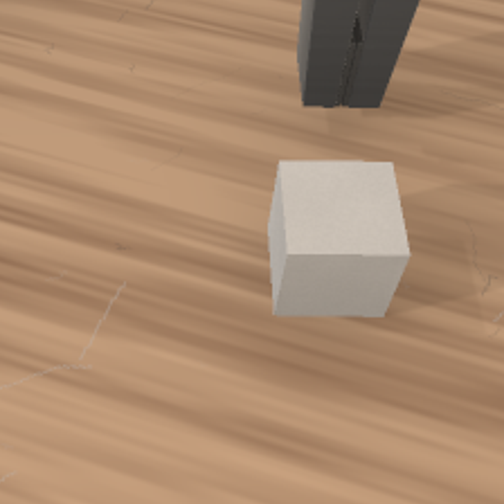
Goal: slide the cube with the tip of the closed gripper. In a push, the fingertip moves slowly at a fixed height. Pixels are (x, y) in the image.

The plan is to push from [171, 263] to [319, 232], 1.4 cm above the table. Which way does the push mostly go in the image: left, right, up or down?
right

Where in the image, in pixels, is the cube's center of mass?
[332, 239]

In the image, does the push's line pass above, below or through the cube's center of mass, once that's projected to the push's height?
Through it

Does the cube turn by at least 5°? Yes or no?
No
